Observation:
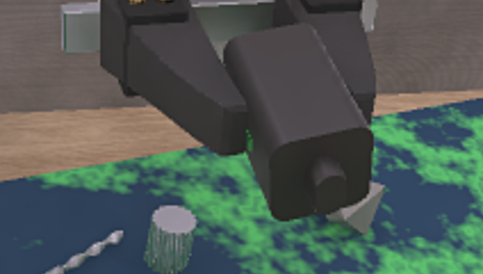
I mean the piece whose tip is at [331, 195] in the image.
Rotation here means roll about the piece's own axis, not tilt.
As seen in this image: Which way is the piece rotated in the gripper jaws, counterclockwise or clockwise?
counterclockwise
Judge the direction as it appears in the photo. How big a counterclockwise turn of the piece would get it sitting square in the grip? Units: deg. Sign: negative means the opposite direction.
-10
